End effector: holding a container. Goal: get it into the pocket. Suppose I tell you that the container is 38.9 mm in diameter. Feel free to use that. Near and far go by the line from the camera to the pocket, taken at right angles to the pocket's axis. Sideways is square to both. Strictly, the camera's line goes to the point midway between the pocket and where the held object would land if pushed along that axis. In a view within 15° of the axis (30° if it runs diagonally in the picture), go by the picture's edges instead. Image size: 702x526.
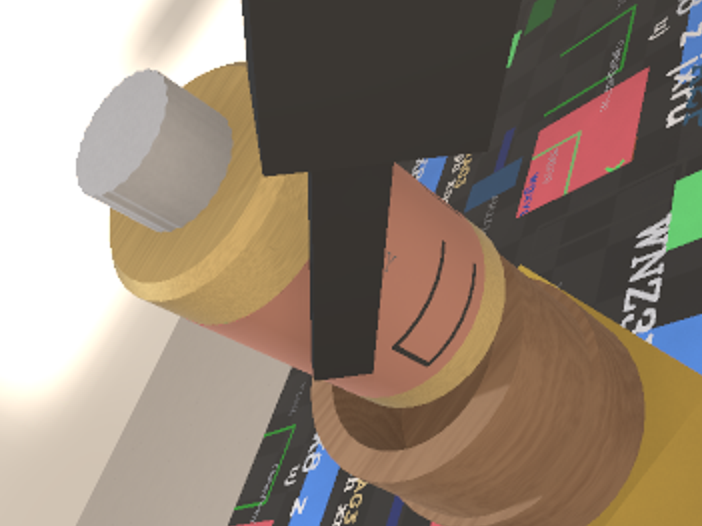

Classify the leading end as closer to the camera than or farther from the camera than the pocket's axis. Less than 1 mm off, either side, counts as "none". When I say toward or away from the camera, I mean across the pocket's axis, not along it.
Closer
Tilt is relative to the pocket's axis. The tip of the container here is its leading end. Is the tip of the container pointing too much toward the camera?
No
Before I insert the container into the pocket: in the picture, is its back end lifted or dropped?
Dropped
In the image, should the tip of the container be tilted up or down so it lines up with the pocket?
down
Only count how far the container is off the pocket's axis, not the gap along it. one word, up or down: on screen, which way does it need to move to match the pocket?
down
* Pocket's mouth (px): [407, 352]
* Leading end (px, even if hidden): [420, 312]
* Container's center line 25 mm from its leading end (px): [338, 263]
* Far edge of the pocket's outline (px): [353, 315]
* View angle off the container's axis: 41°
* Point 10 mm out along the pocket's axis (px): [375, 332]
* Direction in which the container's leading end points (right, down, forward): [0.64, 0.36, 0.68]
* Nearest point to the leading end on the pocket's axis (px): [393, 343]
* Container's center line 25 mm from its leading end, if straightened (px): [333, 254]
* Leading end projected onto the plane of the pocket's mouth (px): [434, 321]
